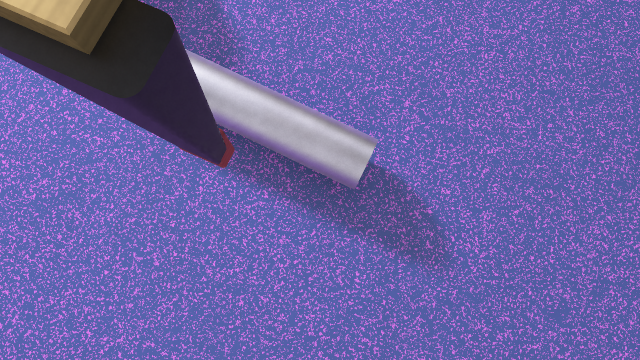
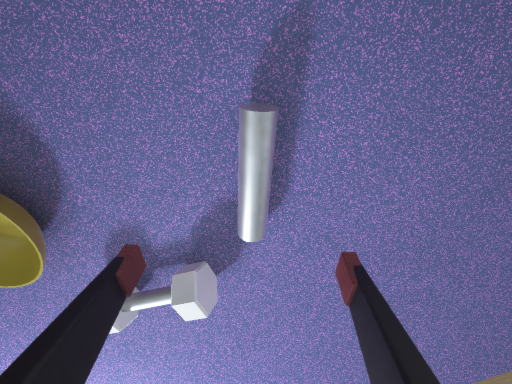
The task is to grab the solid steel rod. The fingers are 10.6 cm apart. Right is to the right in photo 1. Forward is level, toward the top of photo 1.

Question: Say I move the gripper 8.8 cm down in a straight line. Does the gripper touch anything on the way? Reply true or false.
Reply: false
